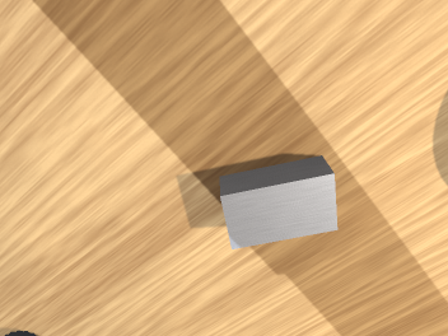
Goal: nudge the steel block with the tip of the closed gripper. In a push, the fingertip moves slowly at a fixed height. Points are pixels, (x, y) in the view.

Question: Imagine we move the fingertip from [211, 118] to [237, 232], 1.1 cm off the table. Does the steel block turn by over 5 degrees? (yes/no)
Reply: yes

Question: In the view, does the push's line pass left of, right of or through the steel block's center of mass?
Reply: Left of it

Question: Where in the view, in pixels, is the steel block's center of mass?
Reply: [277, 202]

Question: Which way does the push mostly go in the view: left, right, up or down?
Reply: down
